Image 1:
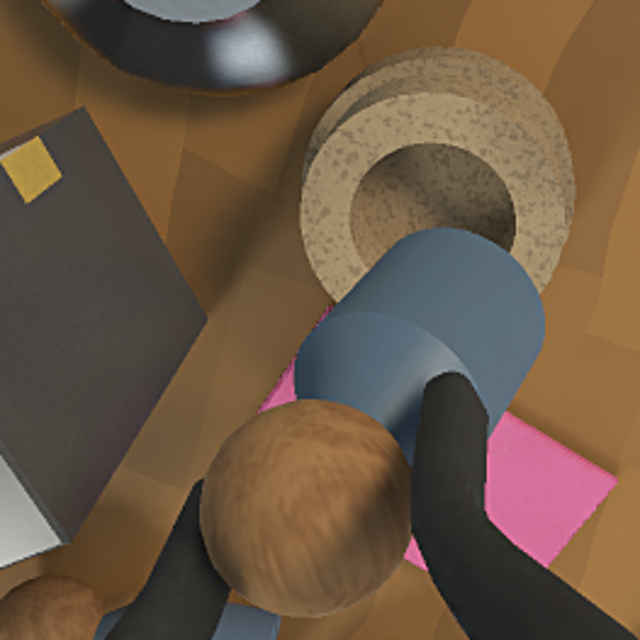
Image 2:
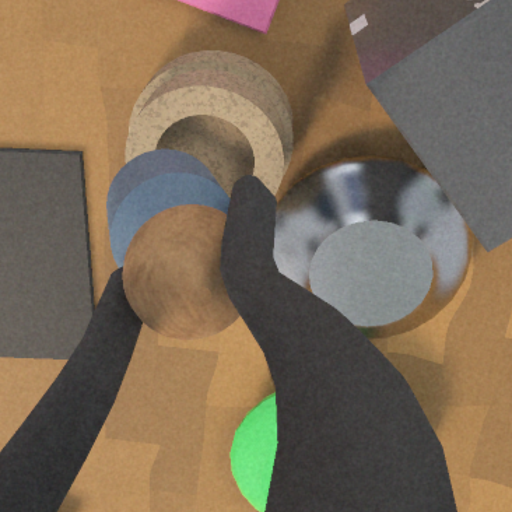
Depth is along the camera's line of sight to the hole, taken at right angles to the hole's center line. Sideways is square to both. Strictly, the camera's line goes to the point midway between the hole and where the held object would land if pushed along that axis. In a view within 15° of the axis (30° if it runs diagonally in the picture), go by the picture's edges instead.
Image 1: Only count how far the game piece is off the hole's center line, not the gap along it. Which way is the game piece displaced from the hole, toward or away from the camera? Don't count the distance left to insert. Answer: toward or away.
away
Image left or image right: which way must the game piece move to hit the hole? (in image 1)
Image left
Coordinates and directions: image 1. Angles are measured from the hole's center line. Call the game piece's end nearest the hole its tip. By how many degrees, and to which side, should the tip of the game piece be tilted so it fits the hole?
17° to the left
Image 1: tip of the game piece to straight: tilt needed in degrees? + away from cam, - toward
+10°
